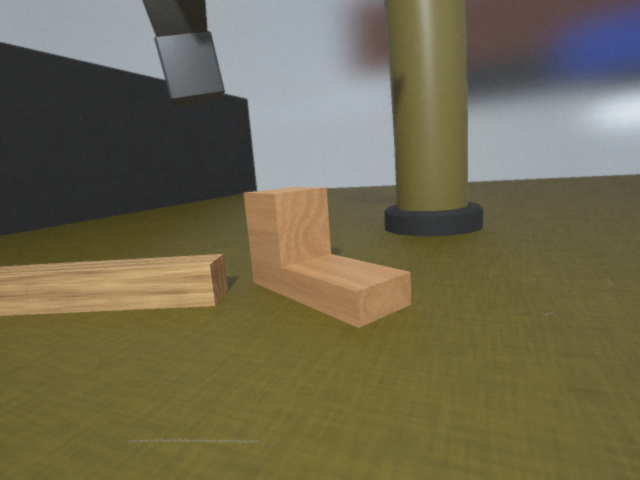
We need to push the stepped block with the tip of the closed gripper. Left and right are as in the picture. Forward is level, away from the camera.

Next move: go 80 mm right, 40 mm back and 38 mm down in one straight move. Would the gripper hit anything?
No.
